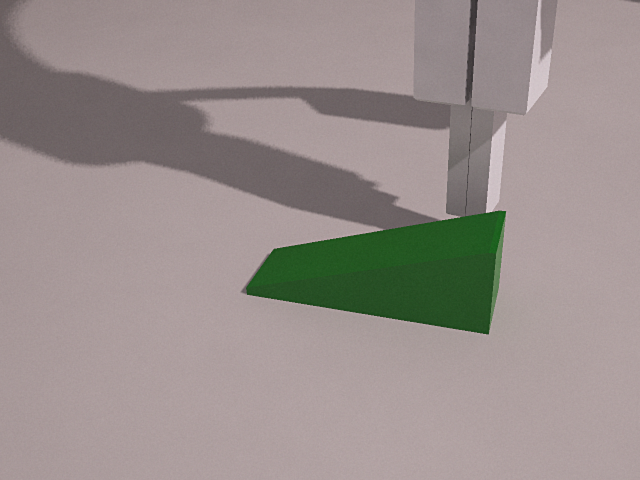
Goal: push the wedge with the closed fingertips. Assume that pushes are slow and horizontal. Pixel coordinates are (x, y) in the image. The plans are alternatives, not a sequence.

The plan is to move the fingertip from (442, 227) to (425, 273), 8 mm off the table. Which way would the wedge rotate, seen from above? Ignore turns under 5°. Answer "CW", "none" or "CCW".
CW

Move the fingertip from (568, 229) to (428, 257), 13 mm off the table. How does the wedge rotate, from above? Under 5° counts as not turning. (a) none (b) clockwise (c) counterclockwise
b

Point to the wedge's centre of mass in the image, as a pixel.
(404, 271)

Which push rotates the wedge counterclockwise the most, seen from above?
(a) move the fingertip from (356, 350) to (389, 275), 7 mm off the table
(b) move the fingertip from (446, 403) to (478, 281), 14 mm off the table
(b)

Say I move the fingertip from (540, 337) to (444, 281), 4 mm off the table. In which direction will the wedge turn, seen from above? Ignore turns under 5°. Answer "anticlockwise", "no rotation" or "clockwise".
anticlockwise

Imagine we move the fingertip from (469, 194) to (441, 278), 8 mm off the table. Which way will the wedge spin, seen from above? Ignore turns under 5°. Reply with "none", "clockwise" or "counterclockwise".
clockwise
